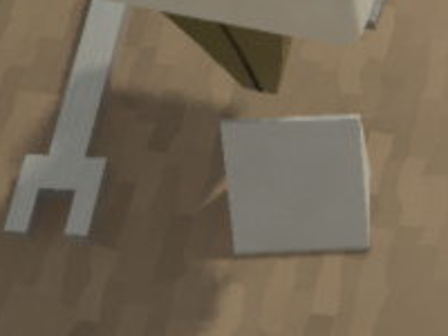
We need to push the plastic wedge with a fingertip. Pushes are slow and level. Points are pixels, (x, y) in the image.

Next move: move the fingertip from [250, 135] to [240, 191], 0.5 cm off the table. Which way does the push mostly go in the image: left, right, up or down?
down

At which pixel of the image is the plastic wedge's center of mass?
[299, 182]

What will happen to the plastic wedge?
It slides, and turns counterclockwise by about 40° (seen from above).
